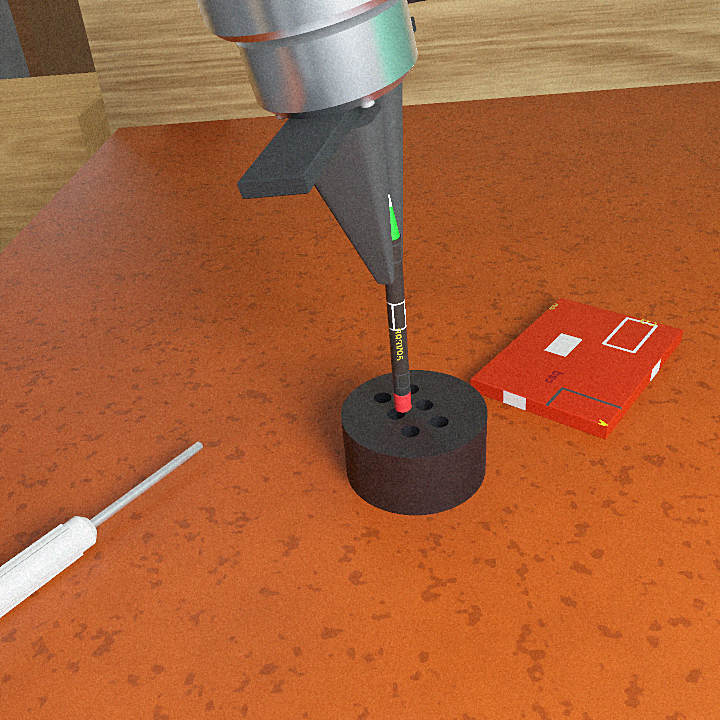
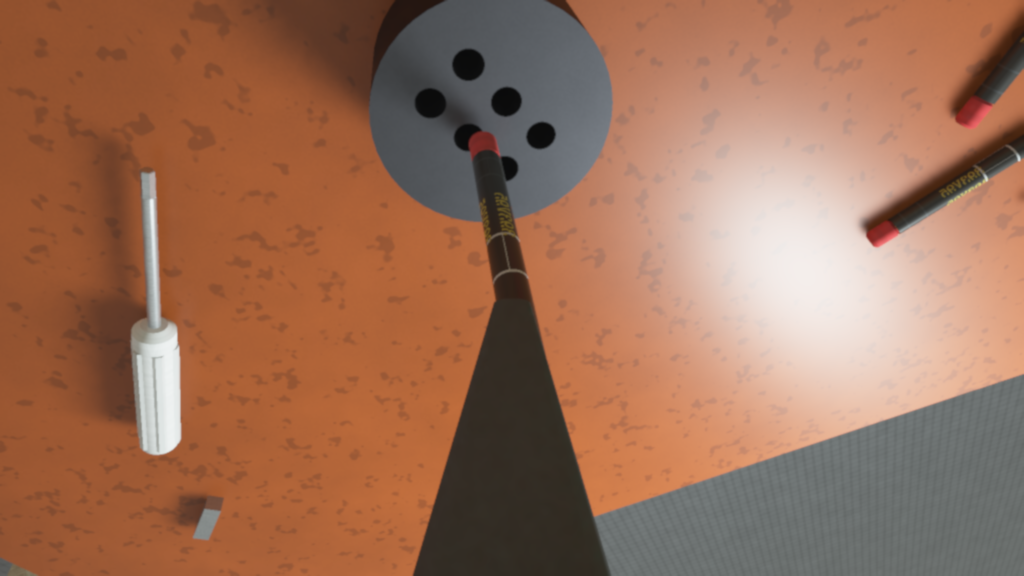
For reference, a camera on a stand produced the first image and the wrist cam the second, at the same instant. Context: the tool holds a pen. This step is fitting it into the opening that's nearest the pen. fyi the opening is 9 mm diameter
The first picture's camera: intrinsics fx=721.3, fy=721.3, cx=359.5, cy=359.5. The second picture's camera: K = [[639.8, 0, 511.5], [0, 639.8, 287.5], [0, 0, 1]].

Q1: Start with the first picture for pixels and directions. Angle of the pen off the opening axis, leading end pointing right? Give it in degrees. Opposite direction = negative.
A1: 1

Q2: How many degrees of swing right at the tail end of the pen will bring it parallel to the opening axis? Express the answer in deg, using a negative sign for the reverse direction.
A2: 1

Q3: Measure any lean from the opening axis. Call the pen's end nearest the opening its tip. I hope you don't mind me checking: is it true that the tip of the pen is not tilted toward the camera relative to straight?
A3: Yes

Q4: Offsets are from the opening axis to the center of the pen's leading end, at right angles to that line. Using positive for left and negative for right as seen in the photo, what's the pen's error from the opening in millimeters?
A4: -3.5 mm

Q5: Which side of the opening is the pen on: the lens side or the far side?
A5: the lens side

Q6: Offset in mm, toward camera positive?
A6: 0.9 mm

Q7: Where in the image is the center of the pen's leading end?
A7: (403, 408)

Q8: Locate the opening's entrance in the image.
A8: (395, 413)

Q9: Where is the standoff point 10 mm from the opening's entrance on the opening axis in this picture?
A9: (395, 397)

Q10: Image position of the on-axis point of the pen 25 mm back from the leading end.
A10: (400, 366)

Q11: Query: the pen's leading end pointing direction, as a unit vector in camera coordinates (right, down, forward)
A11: [0.09, 0.81, 0.58]

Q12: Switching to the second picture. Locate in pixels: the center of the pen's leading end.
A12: (482, 141)

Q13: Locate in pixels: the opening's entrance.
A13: (468, 137)

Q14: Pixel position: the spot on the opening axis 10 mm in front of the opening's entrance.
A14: (471, 153)

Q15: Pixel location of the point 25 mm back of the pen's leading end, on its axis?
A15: (492, 191)

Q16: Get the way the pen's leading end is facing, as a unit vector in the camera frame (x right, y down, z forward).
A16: [-0.14, -0.68, 0.72]

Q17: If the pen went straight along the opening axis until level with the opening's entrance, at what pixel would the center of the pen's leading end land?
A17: (481, 136)

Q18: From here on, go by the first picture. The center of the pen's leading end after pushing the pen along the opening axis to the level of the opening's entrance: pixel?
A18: (403, 414)
